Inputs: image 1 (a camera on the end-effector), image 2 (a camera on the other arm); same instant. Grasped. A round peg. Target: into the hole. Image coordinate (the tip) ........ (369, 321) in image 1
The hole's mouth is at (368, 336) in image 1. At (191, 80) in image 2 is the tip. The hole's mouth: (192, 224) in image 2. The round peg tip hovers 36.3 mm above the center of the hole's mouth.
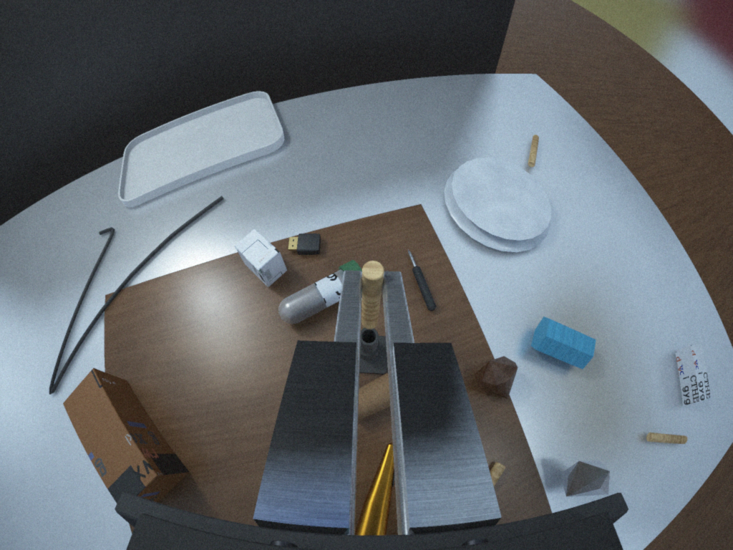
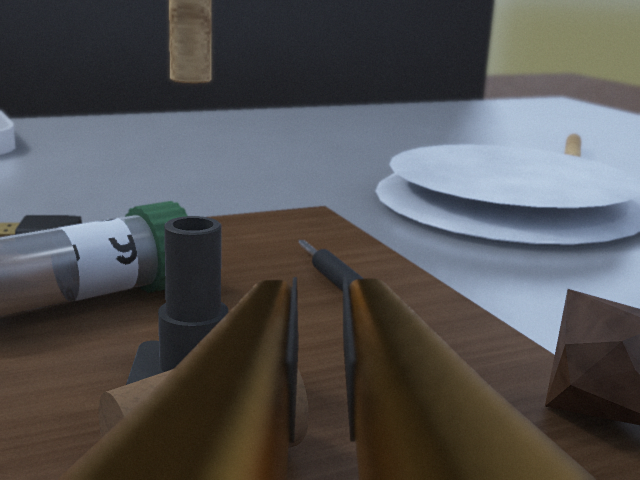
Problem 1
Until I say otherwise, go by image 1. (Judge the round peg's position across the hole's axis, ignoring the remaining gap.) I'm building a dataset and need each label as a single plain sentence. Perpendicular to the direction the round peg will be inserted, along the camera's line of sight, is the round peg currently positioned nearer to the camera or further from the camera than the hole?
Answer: It is positioned nearer to the camera.
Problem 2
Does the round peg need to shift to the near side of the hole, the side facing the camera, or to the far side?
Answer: far
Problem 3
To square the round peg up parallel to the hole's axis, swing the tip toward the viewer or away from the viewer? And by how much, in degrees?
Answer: Away, 1°
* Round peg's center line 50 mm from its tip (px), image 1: (372, 286)
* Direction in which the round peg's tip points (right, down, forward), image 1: [-0.01, 0.47, 0.88]
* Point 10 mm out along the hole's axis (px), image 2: (192, 186)
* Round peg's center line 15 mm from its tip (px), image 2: (190, 14)
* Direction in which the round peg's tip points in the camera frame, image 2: [-0.04, 0.95, 0.32]
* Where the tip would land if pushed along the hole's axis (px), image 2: (192, 226)
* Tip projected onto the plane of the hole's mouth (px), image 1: (368, 338)
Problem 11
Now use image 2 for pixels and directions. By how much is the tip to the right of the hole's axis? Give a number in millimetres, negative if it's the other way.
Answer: -0.2
